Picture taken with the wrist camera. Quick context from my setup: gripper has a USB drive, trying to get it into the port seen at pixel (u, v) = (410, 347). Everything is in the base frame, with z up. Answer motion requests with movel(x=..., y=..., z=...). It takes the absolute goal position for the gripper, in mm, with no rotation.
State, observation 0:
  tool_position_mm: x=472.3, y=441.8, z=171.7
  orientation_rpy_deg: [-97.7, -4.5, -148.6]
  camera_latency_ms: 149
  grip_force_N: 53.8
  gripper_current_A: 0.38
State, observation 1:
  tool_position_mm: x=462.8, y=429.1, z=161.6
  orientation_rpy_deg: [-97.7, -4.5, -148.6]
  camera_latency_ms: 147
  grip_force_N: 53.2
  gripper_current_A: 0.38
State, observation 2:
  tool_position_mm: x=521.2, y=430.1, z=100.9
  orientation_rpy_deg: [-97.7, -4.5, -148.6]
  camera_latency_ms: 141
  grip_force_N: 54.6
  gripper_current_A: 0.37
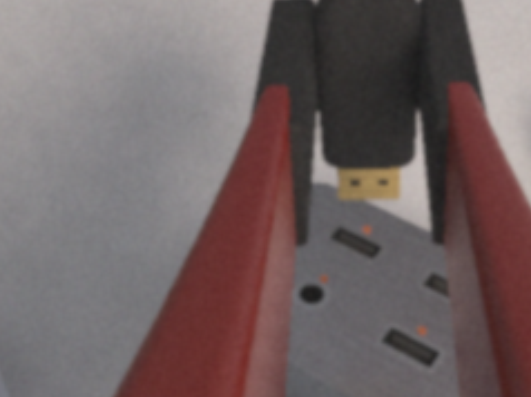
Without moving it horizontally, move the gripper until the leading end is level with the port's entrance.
movel(x=521.2, y=430.1, z=59.0)
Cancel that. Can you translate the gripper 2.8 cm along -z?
movel(x=521.2, y=430.1, z=72.9)
